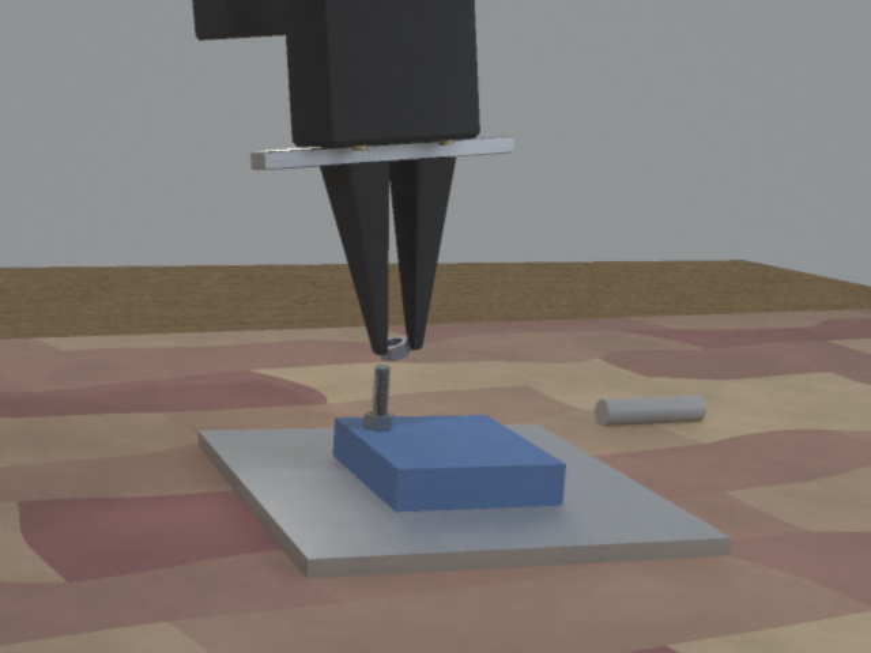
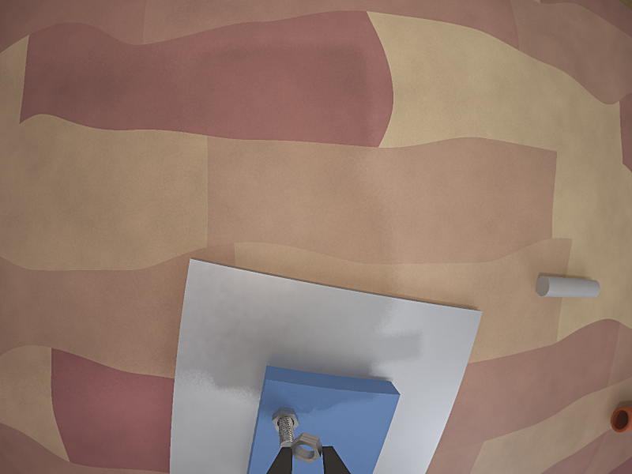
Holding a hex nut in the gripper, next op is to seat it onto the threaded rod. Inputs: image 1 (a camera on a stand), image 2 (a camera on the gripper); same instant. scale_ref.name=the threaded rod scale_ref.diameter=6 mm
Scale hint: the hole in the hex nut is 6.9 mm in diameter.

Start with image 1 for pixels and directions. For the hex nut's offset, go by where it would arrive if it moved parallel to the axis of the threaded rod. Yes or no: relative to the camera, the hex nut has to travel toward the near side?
Yes
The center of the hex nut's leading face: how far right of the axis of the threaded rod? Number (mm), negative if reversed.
4.5
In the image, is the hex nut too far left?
No
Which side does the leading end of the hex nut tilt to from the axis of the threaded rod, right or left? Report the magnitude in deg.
Right, 17.1°
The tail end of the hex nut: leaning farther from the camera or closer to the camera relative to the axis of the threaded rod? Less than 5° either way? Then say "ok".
Closer
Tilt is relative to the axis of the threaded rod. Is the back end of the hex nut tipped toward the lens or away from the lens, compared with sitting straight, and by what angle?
Toward the lens, 12.5°
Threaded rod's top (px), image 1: [382, 366]
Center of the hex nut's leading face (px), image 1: [396, 355]
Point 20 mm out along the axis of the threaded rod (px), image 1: [386, 309]
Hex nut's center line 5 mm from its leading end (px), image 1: [393, 342]
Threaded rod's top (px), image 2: [287, 447]
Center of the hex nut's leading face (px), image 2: [308, 443]
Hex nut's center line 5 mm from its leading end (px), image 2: [304, 451]
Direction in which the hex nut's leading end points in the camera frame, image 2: [0.24, -0.08, 0.97]
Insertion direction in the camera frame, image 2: [-0.12, -0.06, 0.99]
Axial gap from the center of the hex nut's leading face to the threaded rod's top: 2.8 mm
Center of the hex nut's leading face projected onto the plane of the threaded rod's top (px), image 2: [307, 439]
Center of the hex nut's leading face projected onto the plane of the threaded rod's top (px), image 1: [395, 363]
